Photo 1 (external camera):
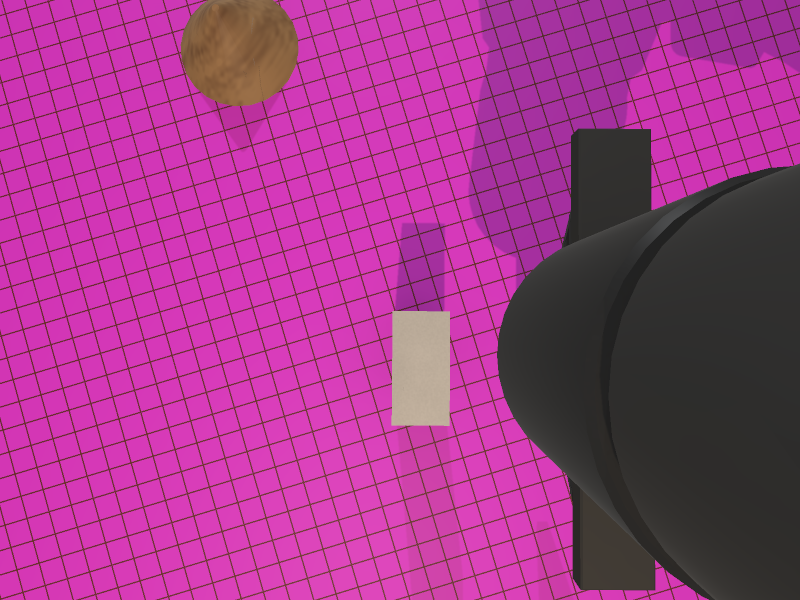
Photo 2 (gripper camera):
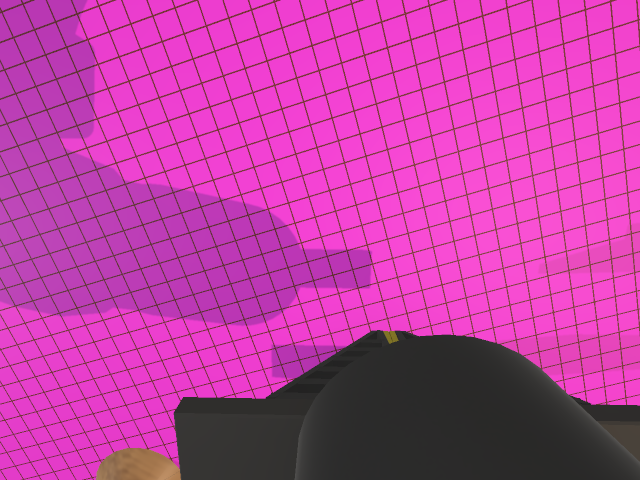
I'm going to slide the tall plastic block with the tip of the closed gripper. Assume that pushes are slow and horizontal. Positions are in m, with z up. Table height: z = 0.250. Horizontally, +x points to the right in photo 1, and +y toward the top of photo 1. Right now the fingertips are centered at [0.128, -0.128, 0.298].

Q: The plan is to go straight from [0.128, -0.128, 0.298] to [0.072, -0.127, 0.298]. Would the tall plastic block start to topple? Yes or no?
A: Yes

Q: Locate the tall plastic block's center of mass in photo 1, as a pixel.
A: [417, 358]
